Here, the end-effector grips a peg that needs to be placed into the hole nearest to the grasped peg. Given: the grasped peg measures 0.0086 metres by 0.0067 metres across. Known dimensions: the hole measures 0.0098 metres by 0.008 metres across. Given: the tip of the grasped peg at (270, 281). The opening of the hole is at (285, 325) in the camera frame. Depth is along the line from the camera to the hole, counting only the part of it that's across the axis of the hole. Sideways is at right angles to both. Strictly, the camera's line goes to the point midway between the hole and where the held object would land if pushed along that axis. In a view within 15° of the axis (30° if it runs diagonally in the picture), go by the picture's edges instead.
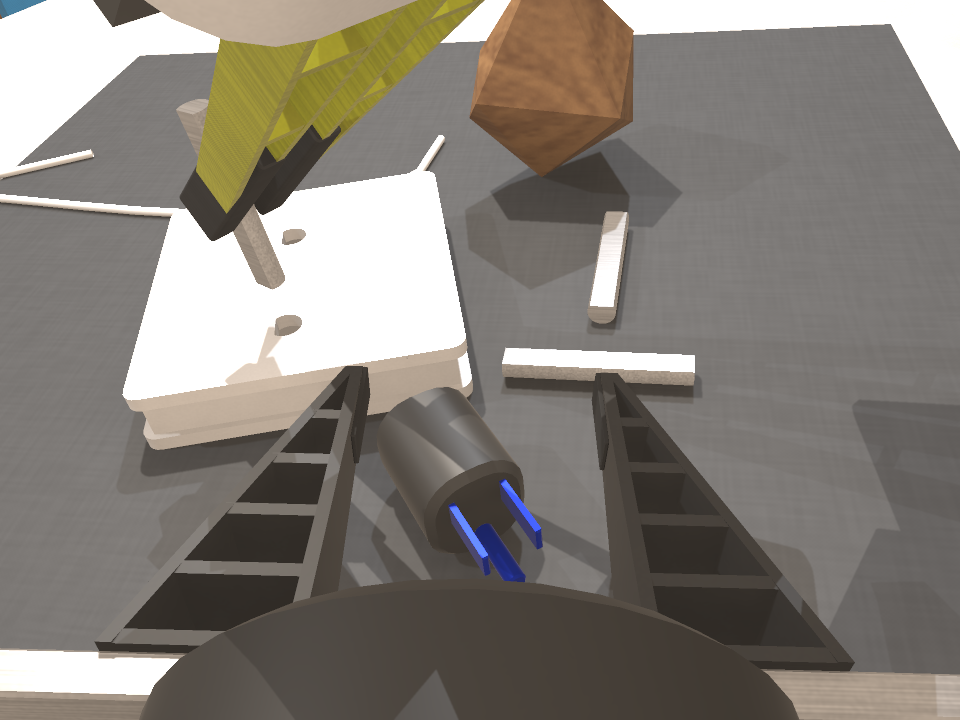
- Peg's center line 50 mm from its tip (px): (197, 120)
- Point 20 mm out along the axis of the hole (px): (266, 268)
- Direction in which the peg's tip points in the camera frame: [0.19, 0.72, 0.66]
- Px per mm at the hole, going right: 3.5
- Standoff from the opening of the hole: 12.2 mm
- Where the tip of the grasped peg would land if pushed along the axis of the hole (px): (281, 315)

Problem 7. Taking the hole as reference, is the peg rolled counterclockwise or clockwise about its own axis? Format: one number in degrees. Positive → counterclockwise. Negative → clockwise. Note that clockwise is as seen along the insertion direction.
+43

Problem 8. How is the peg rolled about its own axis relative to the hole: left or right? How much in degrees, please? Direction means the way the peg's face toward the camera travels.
Right, 43°

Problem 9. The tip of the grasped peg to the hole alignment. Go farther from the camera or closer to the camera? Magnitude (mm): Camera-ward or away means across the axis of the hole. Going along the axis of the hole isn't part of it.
Closer, 5.3 mm

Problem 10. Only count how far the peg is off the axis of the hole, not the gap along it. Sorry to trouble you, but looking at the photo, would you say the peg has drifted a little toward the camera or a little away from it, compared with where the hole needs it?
away

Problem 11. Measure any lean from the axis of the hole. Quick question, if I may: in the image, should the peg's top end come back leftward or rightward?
It should come back 5° rightward.

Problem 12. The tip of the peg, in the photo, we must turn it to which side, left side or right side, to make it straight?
left
